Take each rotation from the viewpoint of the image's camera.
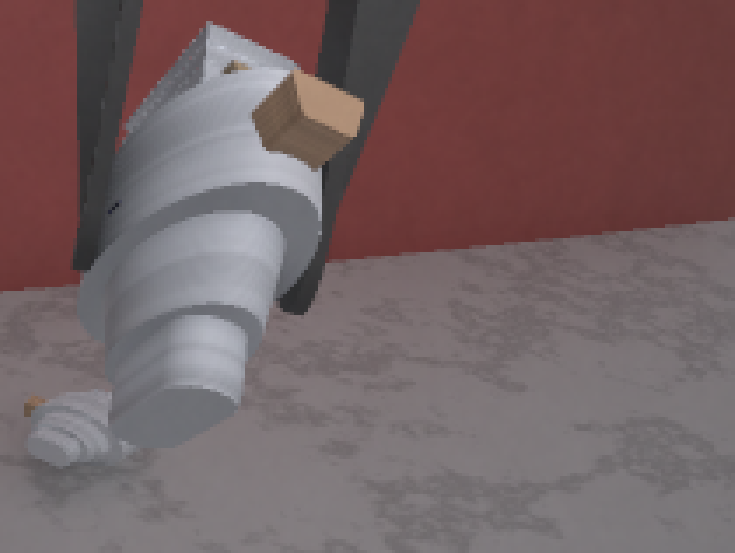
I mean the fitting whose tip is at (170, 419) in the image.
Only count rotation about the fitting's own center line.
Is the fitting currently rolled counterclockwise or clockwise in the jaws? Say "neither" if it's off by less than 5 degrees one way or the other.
Clockwise
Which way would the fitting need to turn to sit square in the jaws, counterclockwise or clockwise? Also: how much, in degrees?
17 degrees counterclockwise
